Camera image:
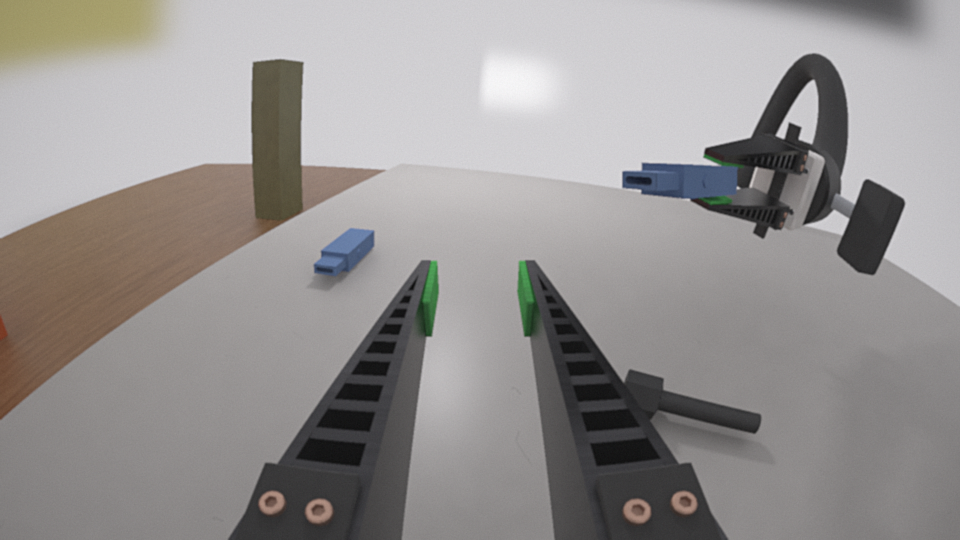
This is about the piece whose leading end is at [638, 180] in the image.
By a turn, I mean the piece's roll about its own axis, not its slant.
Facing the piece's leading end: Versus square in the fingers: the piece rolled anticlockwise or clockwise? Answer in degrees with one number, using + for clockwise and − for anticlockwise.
-18.2
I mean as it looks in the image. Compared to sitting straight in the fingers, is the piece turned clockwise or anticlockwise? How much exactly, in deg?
18.2 deg anticlockwise
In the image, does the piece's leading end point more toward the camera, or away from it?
Toward
